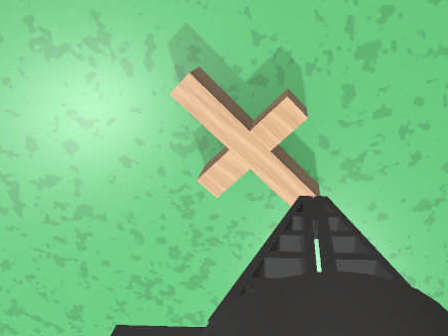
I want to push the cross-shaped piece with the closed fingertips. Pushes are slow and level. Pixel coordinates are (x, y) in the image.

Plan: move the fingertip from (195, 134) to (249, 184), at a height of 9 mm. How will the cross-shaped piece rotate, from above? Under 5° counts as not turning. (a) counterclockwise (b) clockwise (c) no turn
a
